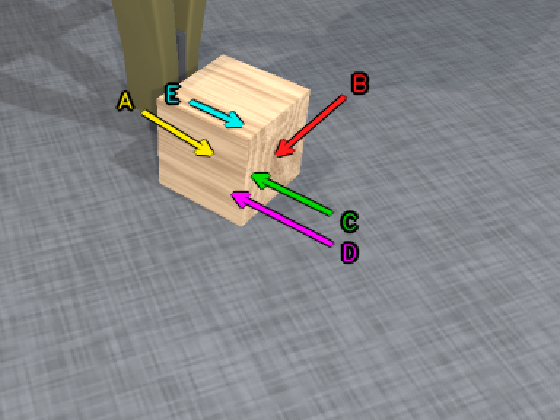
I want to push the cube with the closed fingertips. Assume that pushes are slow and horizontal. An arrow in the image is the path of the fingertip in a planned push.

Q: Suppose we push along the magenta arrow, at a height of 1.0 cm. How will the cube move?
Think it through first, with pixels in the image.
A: The push goes from (331, 243) to (234, 194).
In the image, it goes mostly left.
The center of mass is at (232, 137). Projected to the push's height, it's at (231, 158).
The push's line passes below the center of mass.
Pushing left, below the center of mass, turns it clockwise.
Answer: It slides, and turns clockwise by about 15° (seen from above).
